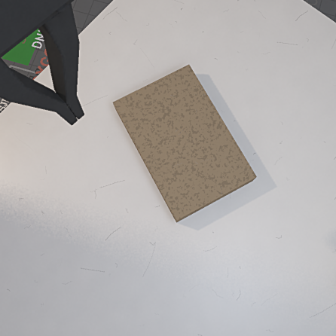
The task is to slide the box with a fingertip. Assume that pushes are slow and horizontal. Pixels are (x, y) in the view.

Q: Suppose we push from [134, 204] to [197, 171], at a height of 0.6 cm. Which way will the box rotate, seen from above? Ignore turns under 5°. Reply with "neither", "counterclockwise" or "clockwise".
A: counterclockwise
